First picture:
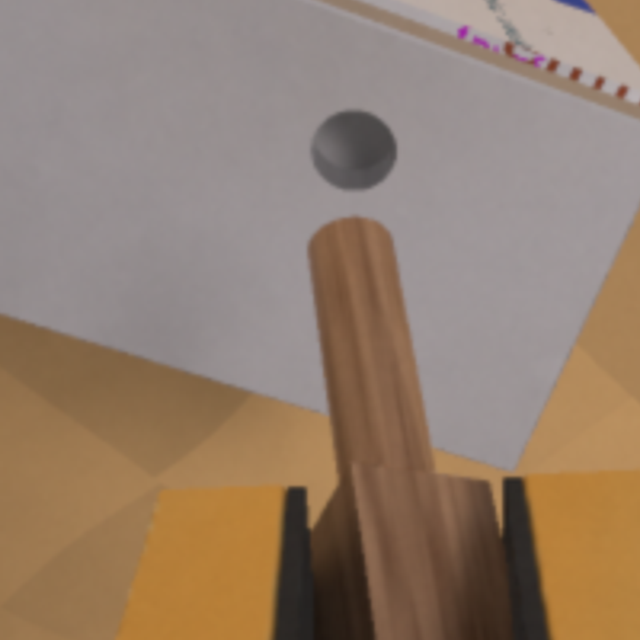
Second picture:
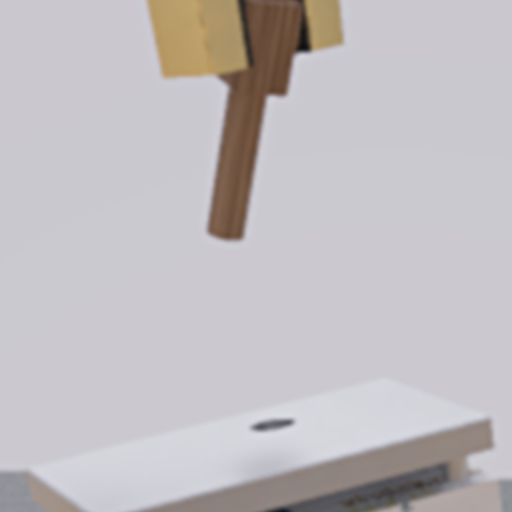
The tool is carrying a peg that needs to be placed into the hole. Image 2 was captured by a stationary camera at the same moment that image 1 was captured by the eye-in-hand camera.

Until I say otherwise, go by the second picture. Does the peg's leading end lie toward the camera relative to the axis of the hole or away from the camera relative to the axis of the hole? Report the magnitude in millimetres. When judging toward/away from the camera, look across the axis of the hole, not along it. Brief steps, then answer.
The second picture: tip at [225, 234], hole at [272, 424]
The first picture: tip at [350, 248], hole at [353, 151]
Let g be the gap along the axis, d the offset away from the second picture's camera, and s the offset to the right in the second picture
s ≈ -2.9 mm
In the second picture it looks 33.8 mm out along the axis: 0.97 g + 0.25 d = 33.8
In the first picture it looks 7.7 mm out along the axis: 0.35 g - 0.73 d + 0.59 s = 7.7
Solving: g = 34.0 mm, d = 3.4 mm
=> 3.4 mm away
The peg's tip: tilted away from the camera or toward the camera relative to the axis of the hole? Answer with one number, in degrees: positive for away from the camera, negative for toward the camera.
11
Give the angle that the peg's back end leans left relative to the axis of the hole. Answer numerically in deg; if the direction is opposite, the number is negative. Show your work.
Tip at [225, 234]
30 mm back along its center line: [253, 60]
If it were straight, that would be at [195, 52]
The difference has a component of 55.7 px right
At about 5.91 px/mm, that's 55.7 / 5.91 = 9.4 mm
Its back end leans asin(9.4 / 30) = 18° that way, so its tip points left
=> -18
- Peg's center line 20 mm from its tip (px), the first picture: [382, 444]
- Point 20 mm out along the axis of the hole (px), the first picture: [352, 230]
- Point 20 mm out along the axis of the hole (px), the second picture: [254, 315]
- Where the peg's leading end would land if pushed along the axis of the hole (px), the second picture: [256, 422]
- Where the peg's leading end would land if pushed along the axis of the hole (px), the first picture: [353, 107]
